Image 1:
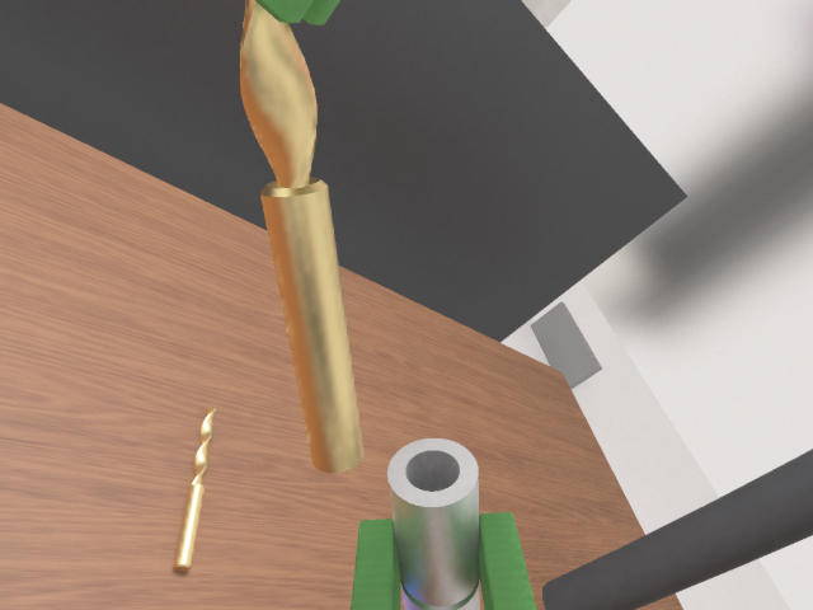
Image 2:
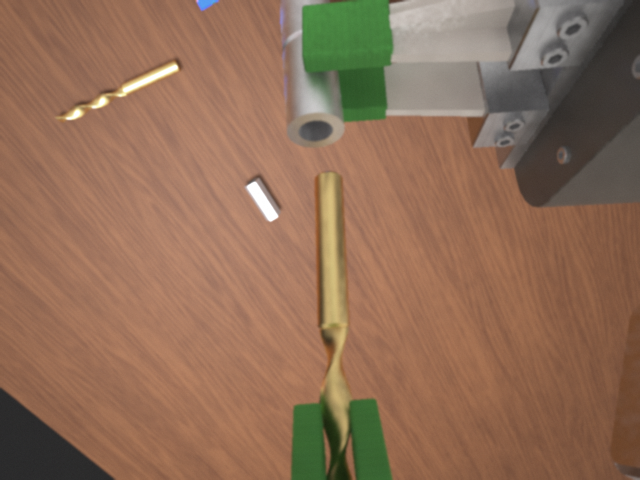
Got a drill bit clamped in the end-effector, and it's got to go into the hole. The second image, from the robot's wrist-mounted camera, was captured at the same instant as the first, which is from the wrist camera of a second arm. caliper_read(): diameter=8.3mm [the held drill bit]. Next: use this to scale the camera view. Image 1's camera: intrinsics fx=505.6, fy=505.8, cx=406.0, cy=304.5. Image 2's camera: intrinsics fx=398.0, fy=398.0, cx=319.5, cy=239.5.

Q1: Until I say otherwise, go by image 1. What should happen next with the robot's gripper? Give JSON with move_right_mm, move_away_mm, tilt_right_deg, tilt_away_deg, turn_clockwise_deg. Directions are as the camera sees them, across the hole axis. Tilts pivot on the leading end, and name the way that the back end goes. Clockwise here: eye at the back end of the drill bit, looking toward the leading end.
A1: {"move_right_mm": 14.9, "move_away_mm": 0.0, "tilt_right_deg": -1, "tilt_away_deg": -3, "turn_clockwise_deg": 0}
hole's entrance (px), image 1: (432, 469)
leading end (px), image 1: (338, 458)
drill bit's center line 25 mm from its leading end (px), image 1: (315, 317)
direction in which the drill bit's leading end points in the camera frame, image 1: [0.07, 0.91, 0.42]
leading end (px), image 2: (328, 176)
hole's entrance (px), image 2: (315, 131)
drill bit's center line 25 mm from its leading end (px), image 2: (331, 258)
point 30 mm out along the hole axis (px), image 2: (325, 238)
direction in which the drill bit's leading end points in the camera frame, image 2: [-0.02, -0.94, 0.35]
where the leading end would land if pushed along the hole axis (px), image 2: (326, 160)
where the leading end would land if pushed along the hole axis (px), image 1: (343, 483)
